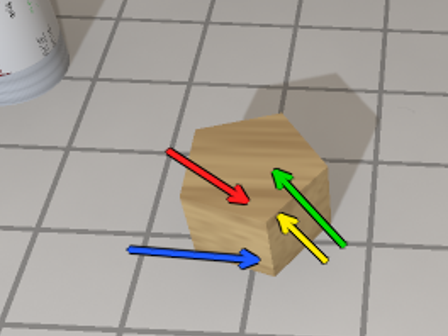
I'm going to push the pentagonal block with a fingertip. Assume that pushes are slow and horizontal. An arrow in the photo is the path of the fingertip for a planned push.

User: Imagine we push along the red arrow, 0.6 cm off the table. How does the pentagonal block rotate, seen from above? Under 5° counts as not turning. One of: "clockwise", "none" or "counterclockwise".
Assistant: none
